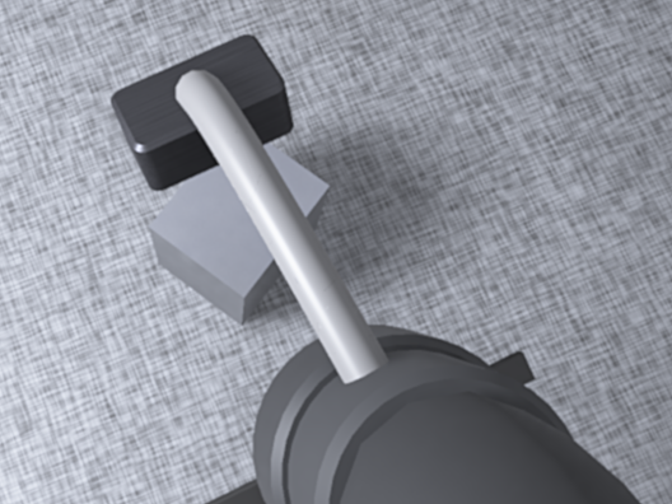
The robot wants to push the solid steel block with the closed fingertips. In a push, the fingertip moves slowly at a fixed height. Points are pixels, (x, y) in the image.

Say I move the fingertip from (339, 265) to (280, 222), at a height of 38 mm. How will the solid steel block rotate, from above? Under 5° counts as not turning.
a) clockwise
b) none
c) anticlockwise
c
